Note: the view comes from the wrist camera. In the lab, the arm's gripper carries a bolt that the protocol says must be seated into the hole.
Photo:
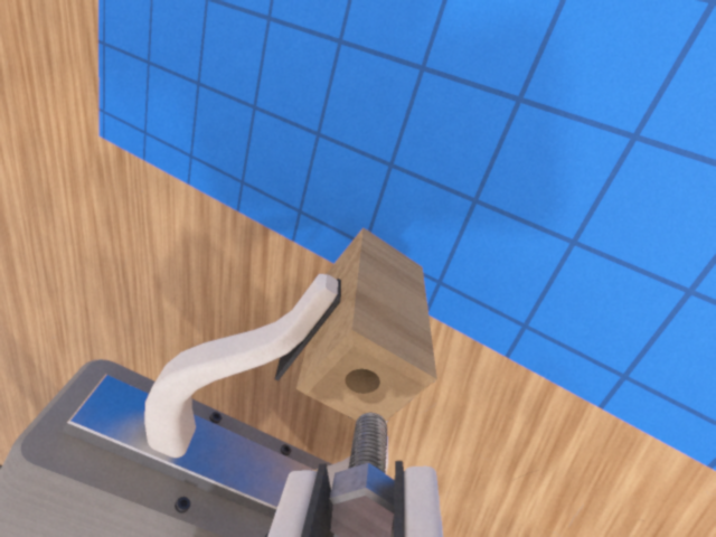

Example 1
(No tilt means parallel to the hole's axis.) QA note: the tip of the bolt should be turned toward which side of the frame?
Left
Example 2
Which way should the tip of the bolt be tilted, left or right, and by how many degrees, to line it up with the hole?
Left, 2.5 degrees
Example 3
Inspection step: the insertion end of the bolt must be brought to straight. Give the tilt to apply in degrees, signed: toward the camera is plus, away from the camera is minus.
15.4°
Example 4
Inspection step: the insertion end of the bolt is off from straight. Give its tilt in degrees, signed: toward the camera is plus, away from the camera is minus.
-15.4°
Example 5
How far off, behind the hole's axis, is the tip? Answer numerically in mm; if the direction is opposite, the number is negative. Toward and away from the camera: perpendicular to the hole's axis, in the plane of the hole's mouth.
+4.3
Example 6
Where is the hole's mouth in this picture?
x=362, y=381
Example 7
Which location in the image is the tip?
x=371, y=425
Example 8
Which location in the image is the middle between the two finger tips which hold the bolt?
x=364, y=490
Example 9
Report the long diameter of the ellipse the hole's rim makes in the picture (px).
35 px
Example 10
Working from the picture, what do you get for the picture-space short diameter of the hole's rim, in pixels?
25 px
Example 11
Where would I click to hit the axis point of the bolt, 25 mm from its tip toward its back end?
x=362, y=513
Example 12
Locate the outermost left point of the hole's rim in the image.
x=344, y=380
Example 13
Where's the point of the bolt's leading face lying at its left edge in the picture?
x=355, y=423
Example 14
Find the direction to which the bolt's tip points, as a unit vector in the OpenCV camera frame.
[0.10, -0.29, 0.95]
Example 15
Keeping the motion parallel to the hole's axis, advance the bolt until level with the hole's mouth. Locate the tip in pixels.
x=372, y=393
